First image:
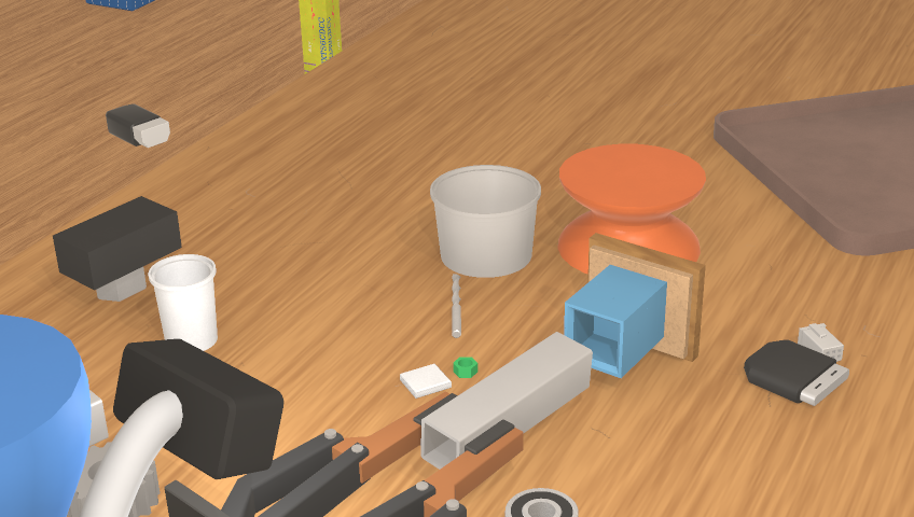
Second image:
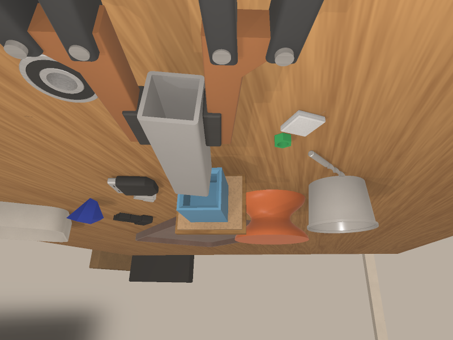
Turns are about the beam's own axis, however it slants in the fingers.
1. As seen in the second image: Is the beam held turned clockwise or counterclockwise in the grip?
clockwise
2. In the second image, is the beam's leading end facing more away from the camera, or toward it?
away
